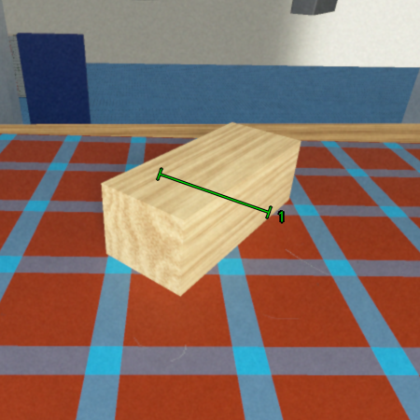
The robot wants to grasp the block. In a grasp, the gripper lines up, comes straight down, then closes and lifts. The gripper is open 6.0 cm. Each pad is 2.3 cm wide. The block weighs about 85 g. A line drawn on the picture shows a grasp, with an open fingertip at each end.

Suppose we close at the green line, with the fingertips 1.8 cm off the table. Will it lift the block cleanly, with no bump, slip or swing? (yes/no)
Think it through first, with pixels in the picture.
Open fingertips: [159, 174] and [268, 212]
Way in: clear.
The fingers overlap it by 1.7 cm from their tips.
Width at the pads: 4.1 cm
Once gripped, the pads press on it head-on.
Weight: about 85 g
Center of mass: [211, 192], 0.1 cm horizontally from the middle of where it's gripped
The pads can hold that.
Answer: yes
